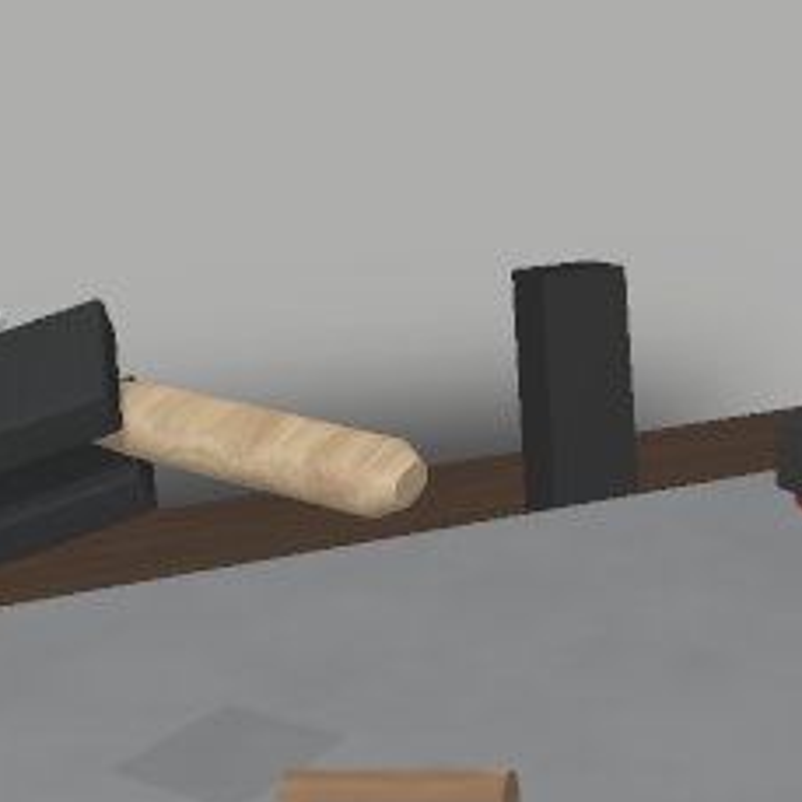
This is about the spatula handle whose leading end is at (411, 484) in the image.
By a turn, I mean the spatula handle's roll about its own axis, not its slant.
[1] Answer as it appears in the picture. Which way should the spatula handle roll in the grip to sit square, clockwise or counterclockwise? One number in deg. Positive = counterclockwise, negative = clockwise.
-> 6
